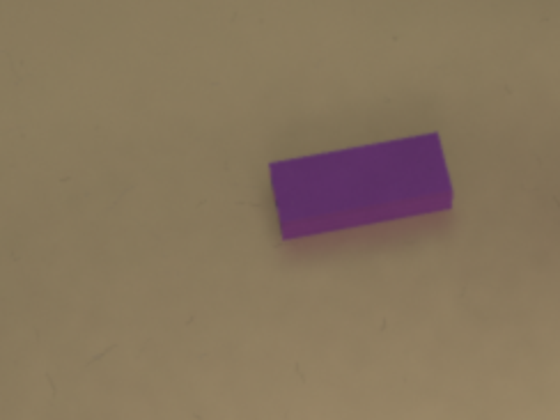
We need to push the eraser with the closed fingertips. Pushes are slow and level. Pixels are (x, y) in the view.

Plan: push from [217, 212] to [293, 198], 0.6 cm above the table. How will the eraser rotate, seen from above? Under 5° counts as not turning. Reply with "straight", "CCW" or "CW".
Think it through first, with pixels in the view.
In the view, it goes mostly right.
The center of mass is at [360, 186].
The push's line passes through the center of mass.
Pushing right, through the center of mass, slides it with almost no turn.
Answer: straight
